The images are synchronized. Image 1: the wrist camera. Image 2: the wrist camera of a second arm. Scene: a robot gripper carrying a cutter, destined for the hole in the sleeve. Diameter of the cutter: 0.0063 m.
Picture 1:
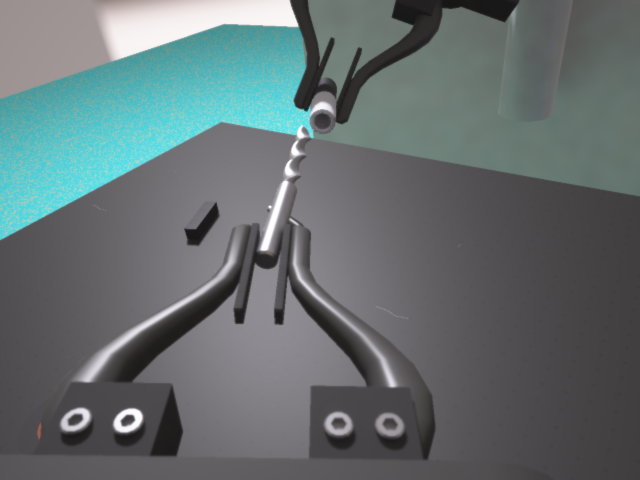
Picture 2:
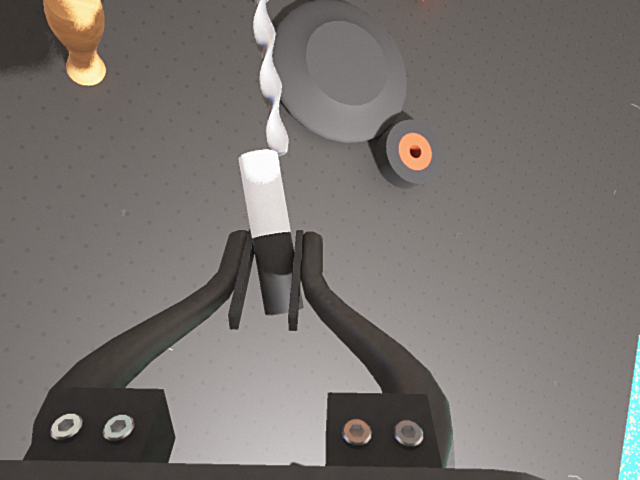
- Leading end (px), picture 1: (305,132)
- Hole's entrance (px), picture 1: (322,122)
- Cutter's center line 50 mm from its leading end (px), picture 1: (285,195)
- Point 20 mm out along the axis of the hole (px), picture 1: (320,142)
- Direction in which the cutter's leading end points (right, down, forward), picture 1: [0.09, -0.57, 0.82]
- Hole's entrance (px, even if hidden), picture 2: (257,154)
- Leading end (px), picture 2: (279,154)
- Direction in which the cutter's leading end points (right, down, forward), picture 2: [0.13, 0.99, -0.09]
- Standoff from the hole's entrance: 1 mm
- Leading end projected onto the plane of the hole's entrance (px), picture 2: (279,156)
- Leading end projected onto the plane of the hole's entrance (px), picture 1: (305,132)

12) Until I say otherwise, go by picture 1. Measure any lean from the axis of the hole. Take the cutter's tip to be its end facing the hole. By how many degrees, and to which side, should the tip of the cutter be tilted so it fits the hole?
3.0° to the left

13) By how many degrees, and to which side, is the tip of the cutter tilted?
3.0° to the right

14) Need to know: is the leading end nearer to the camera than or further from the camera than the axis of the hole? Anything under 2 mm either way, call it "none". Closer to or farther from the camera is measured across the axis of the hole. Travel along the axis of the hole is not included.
Further

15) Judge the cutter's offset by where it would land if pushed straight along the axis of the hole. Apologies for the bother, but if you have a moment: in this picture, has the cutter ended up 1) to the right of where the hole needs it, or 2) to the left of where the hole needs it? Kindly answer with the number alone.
2

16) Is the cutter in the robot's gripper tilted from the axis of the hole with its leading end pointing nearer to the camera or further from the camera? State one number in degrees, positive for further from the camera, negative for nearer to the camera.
-0.6

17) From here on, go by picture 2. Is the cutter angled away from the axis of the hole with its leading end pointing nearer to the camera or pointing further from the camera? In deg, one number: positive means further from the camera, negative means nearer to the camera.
-0.8
